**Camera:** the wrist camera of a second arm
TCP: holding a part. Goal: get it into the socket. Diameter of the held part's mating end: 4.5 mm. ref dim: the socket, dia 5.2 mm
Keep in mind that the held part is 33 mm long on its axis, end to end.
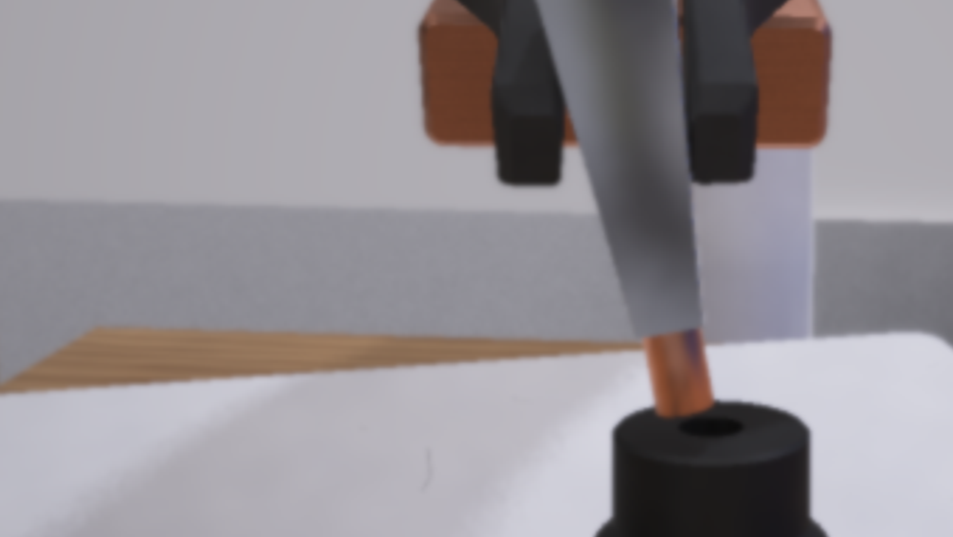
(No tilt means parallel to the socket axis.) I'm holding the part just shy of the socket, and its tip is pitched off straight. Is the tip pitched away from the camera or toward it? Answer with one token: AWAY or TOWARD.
TOWARD
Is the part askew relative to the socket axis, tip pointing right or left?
right
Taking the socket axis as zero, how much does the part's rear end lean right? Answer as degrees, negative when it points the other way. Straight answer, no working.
-10.2
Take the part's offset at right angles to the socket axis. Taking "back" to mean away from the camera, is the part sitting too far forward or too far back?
too far forward
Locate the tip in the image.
[685, 408]
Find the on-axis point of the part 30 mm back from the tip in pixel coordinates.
[612, 10]
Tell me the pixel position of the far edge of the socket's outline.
[710, 416]
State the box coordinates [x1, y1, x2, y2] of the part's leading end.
[655, 399, 715, 417]
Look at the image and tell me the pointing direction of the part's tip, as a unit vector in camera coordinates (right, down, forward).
[0.18, 0.98, 0.06]
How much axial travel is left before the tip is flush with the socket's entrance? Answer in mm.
2.4 mm
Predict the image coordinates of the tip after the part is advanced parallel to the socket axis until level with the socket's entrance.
[685, 439]
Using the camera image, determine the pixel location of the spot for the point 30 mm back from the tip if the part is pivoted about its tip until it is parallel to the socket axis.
[684, 3]
